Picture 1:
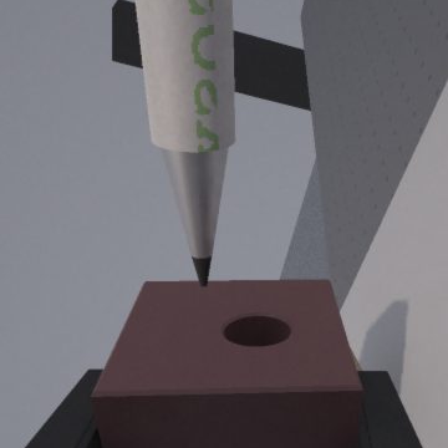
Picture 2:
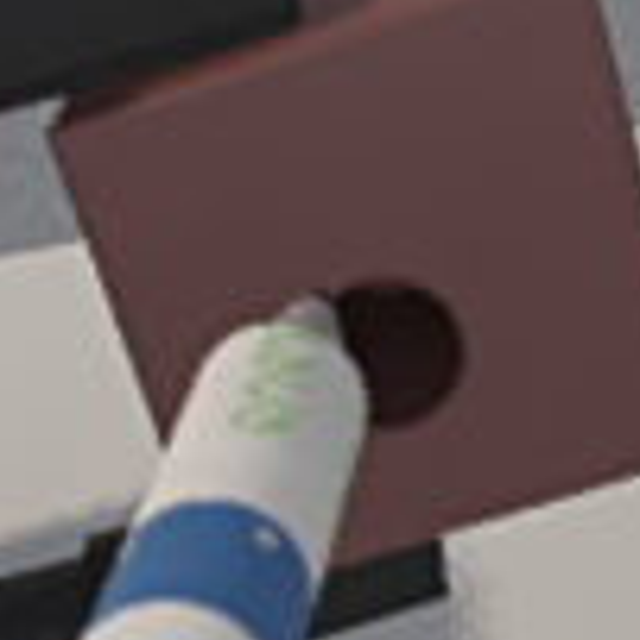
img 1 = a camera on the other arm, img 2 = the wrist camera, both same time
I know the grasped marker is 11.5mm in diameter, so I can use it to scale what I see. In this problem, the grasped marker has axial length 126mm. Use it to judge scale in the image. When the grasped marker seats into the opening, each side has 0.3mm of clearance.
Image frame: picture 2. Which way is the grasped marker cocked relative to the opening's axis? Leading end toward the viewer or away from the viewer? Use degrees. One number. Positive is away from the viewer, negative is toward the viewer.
-4
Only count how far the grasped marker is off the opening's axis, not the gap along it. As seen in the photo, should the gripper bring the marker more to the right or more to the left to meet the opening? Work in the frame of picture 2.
It should bring it more to the right.
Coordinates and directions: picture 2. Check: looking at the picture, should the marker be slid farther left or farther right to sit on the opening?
Farther right
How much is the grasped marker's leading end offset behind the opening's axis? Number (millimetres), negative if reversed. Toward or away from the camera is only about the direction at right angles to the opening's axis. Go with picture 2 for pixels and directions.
-7.4
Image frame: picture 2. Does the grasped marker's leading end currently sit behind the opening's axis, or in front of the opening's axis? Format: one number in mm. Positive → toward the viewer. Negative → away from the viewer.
7.4
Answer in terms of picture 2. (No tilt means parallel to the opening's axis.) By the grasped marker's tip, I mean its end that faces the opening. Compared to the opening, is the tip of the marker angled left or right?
Right.
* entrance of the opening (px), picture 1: (257, 328)
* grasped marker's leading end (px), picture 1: (203, 285)
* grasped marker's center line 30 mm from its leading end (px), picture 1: (190, 83)
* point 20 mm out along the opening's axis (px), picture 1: (254, 217)
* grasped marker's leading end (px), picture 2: (321, 295)
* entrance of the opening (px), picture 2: (384, 357)
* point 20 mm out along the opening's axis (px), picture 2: (384, 437)
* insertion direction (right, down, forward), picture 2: [0.04, -0.48, 0.87]
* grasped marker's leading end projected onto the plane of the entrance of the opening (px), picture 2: (323, 262)
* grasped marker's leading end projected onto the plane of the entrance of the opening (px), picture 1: (208, 335)
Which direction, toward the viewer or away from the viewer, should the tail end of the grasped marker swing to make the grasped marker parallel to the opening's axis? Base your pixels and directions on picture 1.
away
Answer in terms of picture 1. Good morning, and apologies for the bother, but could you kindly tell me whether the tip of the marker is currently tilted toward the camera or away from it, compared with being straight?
Away
